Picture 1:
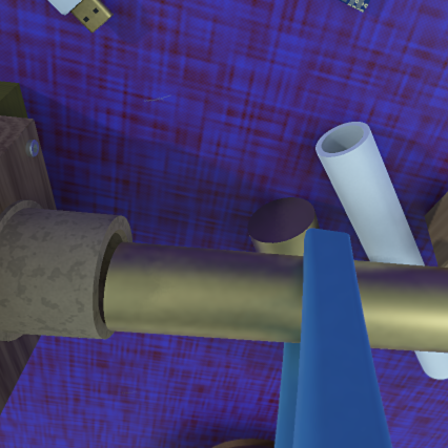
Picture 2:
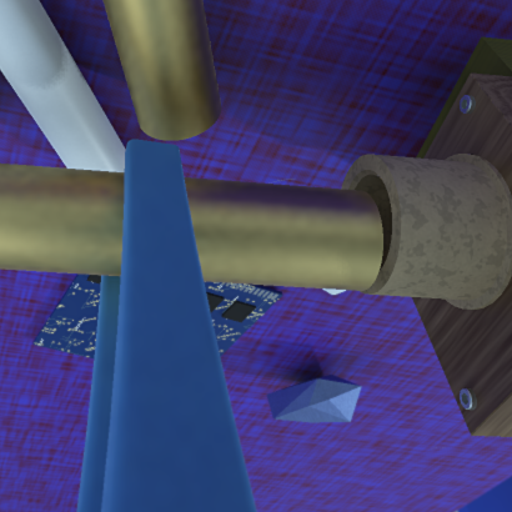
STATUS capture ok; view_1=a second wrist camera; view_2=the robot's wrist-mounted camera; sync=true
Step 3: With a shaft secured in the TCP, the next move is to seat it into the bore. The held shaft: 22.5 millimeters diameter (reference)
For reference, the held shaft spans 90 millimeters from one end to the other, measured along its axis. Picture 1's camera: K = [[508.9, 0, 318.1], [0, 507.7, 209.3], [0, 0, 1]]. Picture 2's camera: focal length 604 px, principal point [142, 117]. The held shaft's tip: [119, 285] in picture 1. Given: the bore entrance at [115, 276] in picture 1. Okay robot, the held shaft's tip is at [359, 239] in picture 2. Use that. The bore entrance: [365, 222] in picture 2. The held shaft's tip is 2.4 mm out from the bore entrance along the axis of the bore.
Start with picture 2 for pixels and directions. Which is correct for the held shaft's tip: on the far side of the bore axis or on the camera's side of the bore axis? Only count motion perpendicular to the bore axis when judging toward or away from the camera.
Camera's side
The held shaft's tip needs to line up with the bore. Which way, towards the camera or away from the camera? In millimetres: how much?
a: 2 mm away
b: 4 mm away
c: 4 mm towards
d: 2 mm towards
a
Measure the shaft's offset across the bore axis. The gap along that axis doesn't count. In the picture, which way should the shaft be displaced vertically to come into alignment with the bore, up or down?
Up
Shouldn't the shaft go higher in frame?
Yes
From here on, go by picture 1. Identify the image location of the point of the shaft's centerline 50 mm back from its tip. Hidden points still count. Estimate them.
[314, 300]
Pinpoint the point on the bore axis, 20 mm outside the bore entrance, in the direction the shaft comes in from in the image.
[192, 282]
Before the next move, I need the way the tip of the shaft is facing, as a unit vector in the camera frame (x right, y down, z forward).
[-0.99, -0.09, -0.08]
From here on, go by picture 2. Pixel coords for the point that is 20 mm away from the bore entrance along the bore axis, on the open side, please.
[281, 216]
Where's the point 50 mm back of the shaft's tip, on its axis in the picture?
[141, 225]
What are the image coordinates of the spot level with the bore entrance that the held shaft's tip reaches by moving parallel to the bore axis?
[369, 240]
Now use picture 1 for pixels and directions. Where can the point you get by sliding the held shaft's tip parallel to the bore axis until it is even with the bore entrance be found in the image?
[109, 285]
